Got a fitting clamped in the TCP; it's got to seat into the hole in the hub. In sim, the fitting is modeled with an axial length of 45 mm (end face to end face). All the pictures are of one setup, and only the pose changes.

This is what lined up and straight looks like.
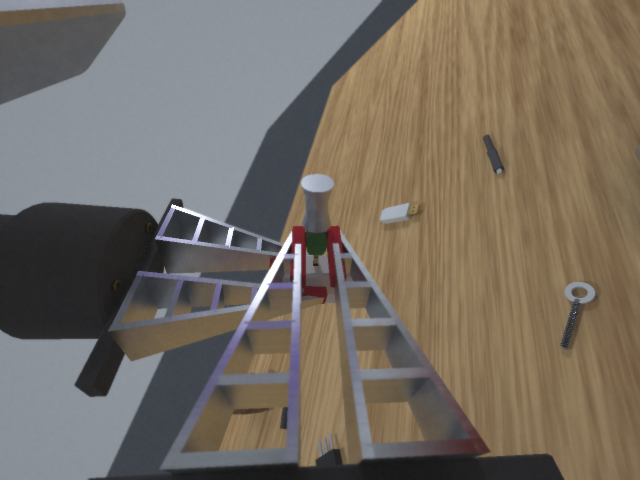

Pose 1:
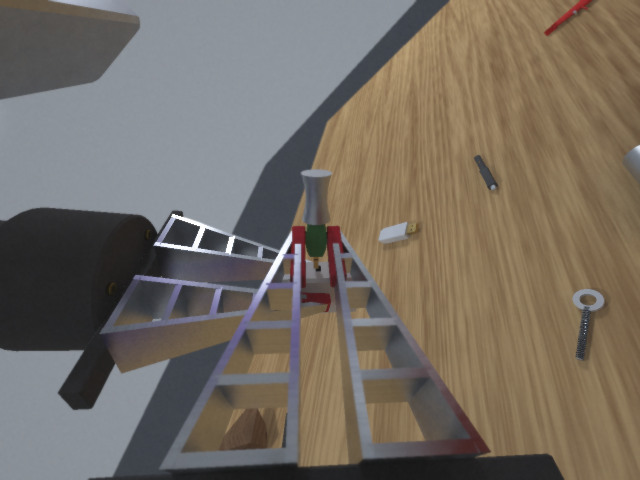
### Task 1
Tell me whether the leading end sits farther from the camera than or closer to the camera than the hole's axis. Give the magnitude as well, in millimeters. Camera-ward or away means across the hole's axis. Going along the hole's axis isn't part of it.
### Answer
1.2 mm closer
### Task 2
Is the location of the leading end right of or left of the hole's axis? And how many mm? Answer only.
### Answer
1.1 mm left

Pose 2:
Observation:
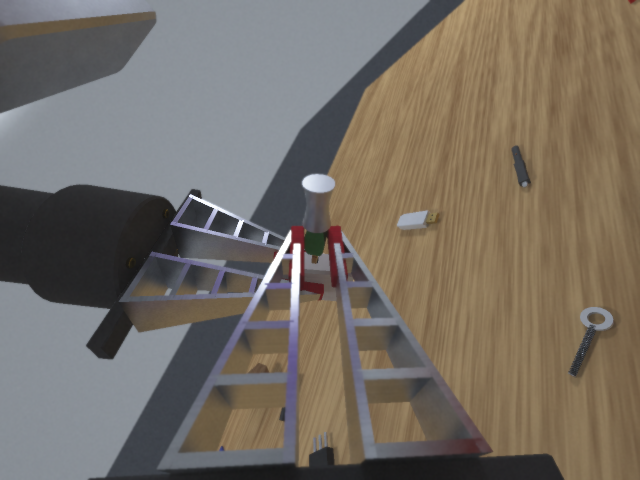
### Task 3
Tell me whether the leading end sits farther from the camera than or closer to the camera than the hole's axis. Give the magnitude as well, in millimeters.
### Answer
4.0 mm closer
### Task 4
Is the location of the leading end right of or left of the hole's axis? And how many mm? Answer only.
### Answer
0.5 mm left

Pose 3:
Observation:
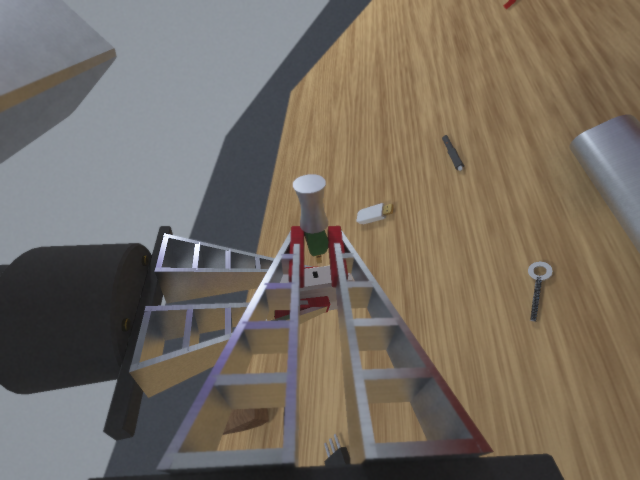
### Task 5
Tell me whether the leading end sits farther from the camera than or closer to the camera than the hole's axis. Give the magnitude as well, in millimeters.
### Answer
0.5 mm closer
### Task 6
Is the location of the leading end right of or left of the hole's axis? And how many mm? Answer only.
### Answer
1.4 mm right

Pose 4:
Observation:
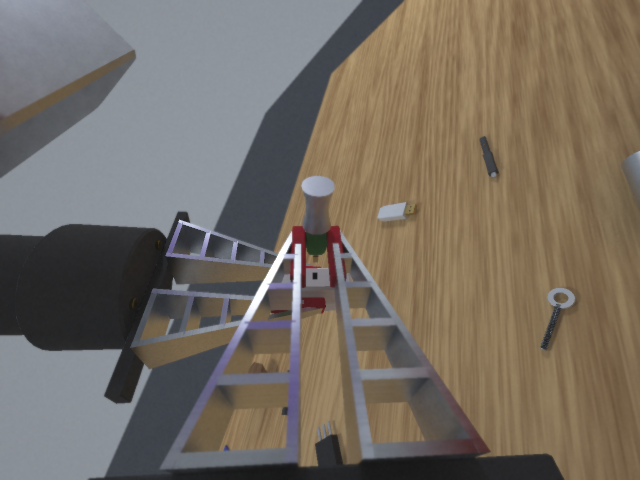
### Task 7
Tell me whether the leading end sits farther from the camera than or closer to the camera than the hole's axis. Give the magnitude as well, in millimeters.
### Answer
0.1 mm farther
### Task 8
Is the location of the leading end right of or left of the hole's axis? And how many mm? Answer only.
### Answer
0.0 mm

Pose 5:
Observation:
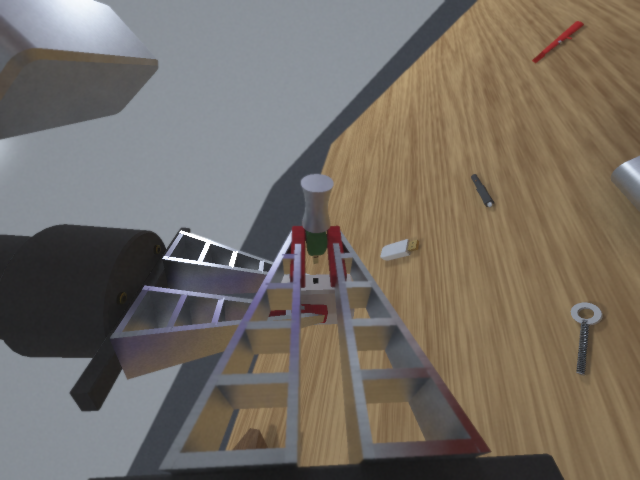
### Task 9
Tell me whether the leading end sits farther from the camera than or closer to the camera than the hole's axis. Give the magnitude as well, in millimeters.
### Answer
2.1 mm farther
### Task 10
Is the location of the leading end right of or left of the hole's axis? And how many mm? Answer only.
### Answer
0.1 mm left

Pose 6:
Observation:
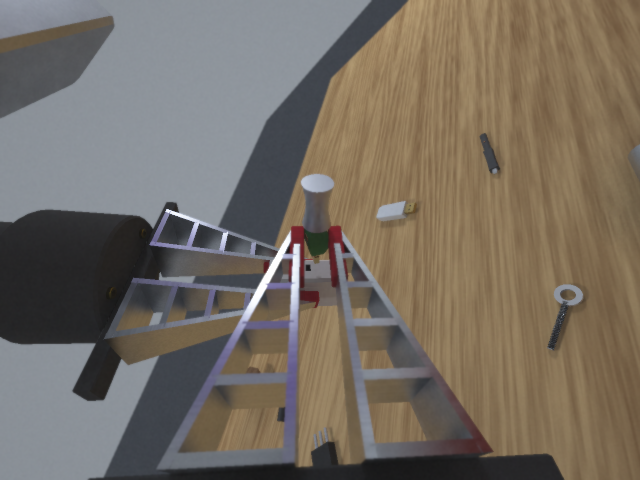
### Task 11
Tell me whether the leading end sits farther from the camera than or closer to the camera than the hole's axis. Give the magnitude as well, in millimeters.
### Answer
0.2 mm farther
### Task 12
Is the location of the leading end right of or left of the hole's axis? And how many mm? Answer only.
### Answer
3.8 mm right

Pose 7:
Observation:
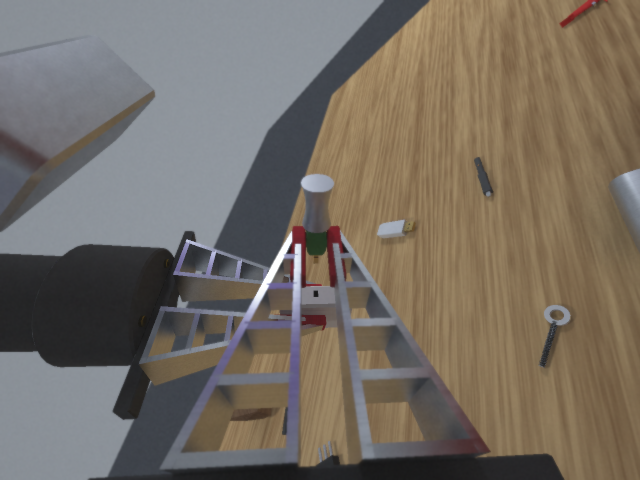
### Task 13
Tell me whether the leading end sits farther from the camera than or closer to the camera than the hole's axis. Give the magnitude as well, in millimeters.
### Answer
1.7 mm farther
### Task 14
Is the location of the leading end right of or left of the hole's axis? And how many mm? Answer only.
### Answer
0.6 mm left
